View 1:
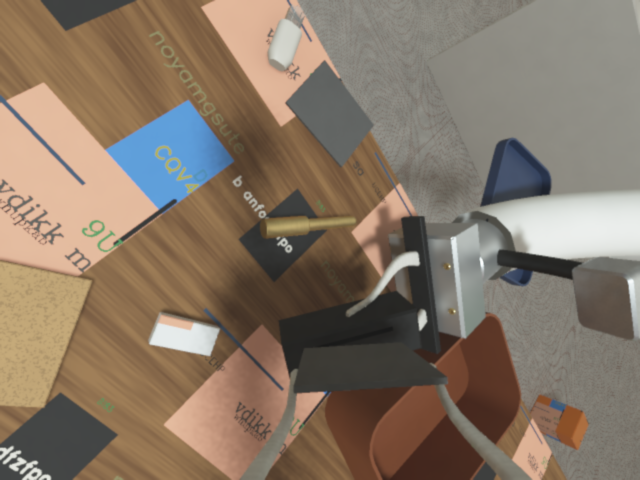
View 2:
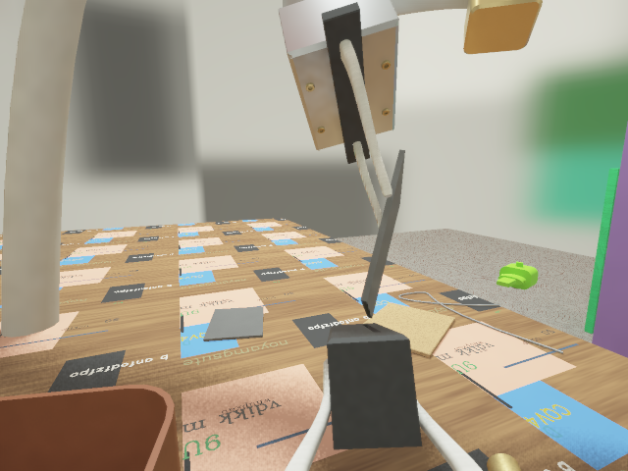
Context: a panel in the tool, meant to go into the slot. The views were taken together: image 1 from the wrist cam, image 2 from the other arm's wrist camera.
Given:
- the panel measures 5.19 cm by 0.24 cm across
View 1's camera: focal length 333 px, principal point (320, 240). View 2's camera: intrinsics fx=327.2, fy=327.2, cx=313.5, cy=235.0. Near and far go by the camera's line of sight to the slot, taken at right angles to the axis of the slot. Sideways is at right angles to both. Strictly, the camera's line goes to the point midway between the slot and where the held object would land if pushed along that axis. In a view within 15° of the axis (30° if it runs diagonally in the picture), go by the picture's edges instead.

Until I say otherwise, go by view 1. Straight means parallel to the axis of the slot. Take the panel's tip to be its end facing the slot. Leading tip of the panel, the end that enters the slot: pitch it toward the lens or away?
Toward the lens
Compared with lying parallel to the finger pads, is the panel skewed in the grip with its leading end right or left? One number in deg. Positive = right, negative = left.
-2
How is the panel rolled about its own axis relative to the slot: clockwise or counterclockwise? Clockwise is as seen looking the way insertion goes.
clockwise
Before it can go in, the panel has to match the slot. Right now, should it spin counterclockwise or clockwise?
counterclockwise
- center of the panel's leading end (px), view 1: (352, 347)
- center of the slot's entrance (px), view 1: (348, 340)
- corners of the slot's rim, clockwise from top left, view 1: (302, 350), (393, 326), (393, 330), (303, 354)
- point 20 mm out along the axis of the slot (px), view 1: (358, 359)
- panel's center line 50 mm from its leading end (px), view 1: (364, 372)
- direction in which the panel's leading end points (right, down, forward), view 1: [0.01, 0.13, 0.99]
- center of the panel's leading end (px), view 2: (367, 311)
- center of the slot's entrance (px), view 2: (370, 327)
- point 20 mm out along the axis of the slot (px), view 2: (365, 281)
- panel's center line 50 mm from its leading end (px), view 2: (392, 209)
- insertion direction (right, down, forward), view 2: [0.06, 0.97, -0.22]
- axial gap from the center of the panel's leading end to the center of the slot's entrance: 7.0 mm
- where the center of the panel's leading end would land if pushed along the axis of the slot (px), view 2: (368, 327)
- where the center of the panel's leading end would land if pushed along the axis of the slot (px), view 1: (349, 341)
